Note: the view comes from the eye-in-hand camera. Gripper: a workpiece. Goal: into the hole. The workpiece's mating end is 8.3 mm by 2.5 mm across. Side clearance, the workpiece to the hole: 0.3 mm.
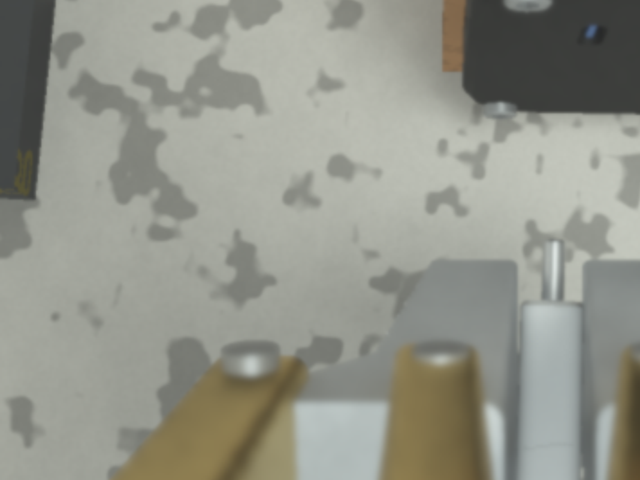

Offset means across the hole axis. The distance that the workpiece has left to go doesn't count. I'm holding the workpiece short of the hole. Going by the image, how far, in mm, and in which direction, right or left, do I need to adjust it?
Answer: 4 mm, right
